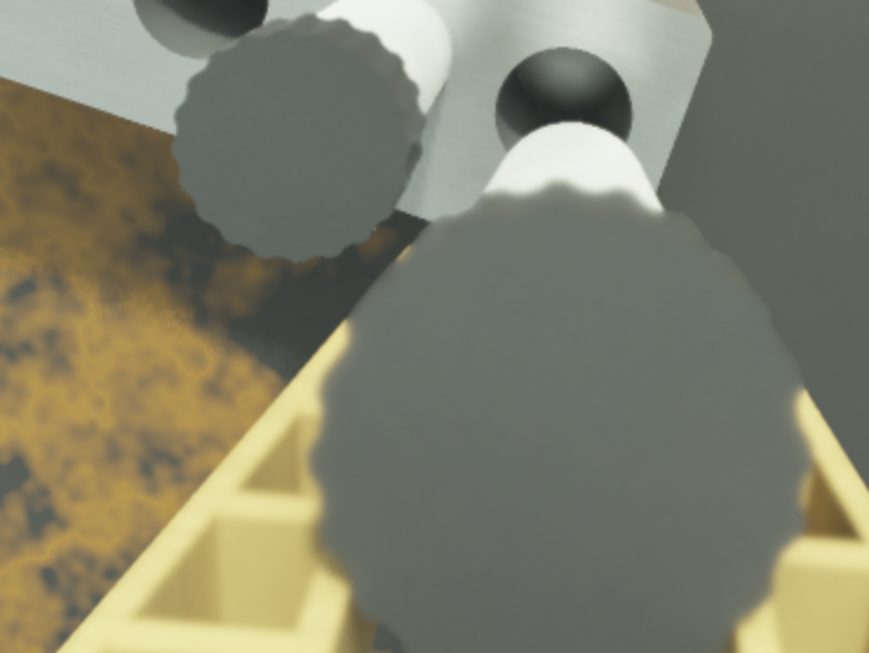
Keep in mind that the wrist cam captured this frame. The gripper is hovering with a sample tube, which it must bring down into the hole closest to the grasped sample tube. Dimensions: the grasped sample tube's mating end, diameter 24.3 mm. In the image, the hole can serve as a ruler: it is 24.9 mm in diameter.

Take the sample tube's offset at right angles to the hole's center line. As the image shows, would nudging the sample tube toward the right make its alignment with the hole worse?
Yes

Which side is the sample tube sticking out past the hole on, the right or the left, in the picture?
right

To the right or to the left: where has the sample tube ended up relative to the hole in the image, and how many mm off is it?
To the right, 2.0 mm

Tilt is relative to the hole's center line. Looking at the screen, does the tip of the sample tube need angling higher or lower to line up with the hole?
Higher

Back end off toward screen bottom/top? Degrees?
Toward screen top, 10°

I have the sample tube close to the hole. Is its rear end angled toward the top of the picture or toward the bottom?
Top

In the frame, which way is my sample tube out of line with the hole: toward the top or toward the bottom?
bottom

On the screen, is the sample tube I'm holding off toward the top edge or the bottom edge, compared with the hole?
bottom
